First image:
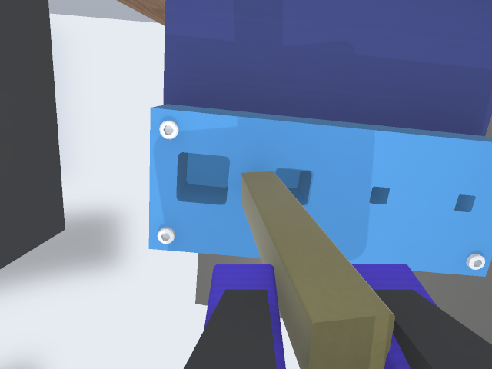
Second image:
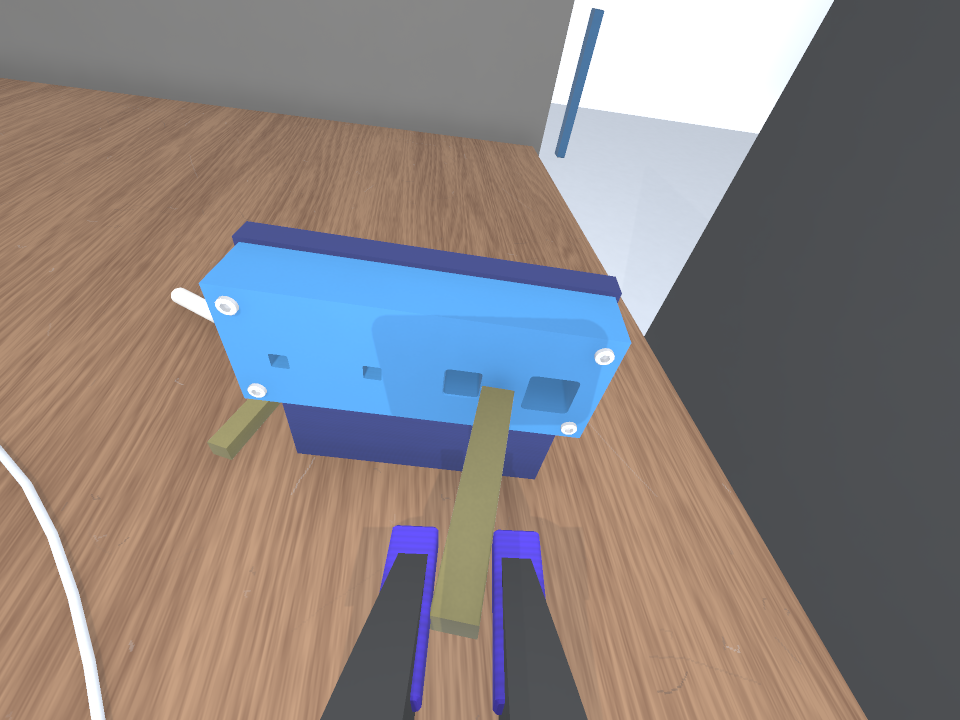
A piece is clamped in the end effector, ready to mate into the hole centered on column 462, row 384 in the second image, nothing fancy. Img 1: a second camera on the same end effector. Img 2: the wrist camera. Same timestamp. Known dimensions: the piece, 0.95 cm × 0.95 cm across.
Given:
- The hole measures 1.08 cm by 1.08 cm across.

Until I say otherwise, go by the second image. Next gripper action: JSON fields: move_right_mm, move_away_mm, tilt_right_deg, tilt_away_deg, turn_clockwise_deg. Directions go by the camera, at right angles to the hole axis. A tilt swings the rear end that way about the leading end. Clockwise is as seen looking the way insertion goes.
{"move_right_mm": -10.5, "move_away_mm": -1.3, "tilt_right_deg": 8, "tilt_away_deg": 1, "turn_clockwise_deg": 6}
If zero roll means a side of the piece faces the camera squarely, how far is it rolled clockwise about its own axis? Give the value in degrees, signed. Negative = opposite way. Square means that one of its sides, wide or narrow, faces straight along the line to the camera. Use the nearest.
-3
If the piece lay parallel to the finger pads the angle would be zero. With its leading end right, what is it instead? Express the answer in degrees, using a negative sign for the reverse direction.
8
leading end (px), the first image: (257, 187)
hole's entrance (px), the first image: (292, 187)
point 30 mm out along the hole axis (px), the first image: (313, 230)
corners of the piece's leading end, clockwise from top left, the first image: (241, 172), (274, 171), (273, 202), (241, 204)
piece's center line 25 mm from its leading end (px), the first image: (278, 224)
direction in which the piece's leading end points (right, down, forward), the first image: [-0.15, -0.30, 0.94]
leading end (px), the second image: (496, 399)
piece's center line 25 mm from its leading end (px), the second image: (483, 472)
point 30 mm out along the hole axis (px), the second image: (454, 474)
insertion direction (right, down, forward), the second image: [0.04, -0.69, 0.72]
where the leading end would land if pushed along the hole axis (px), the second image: (497, 389)
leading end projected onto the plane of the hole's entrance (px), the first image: (257, 184)
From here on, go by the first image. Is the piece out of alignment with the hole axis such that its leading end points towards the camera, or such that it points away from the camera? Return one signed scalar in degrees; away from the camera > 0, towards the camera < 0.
-3
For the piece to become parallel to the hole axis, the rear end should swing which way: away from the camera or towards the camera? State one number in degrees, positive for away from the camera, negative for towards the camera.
-3
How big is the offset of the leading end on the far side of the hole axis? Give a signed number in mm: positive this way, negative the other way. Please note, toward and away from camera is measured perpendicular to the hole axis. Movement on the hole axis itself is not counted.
-4.4
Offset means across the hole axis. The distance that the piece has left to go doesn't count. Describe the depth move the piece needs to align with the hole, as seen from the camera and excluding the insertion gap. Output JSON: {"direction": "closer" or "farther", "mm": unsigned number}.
{"direction": "farther", "mm": 4.4}
